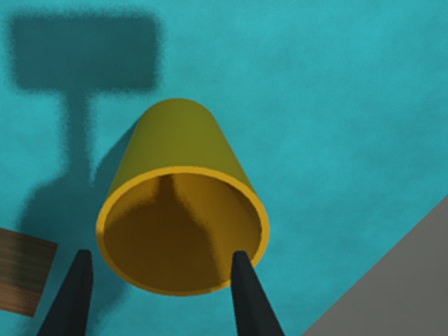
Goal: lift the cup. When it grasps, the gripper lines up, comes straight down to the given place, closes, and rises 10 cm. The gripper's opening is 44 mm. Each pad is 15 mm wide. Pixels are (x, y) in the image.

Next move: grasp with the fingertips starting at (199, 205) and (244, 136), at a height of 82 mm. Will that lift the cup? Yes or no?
Yes
